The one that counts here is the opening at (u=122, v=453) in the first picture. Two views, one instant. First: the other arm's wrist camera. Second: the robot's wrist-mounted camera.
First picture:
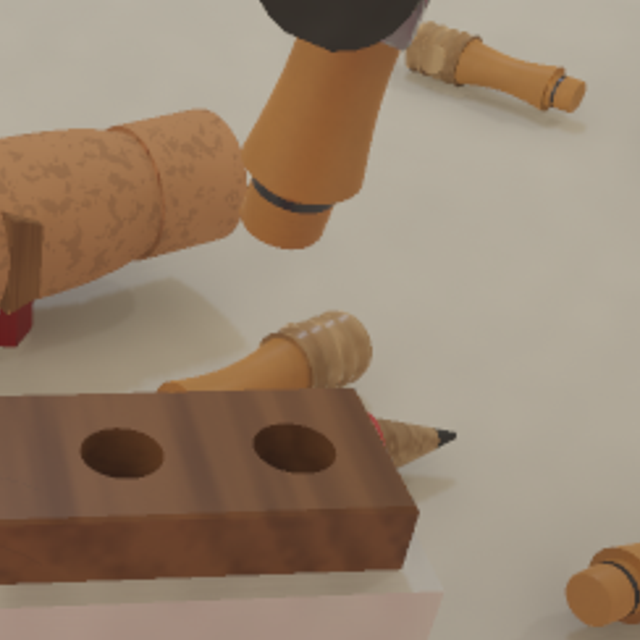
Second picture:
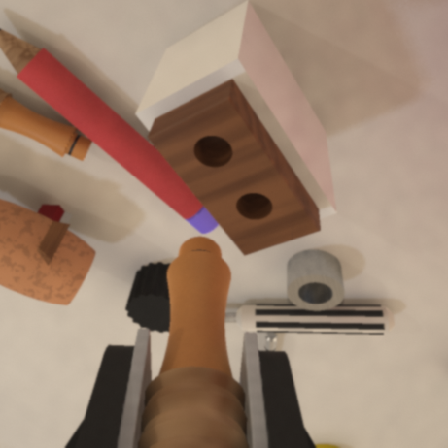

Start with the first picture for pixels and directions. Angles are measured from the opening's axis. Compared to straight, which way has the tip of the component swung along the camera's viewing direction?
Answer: Away from the camera

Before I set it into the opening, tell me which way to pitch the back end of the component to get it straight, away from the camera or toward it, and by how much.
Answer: Away from the camera by 9°

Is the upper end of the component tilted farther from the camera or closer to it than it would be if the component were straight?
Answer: closer

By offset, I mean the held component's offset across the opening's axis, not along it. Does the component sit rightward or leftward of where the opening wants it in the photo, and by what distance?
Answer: Rightward, 13.8 mm

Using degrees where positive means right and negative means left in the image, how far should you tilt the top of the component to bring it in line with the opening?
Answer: -8°

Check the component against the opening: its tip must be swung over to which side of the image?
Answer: Right

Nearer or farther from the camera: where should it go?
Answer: nearer

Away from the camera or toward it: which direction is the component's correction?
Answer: Toward the camera.

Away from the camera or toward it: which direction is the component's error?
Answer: Away from the camera.
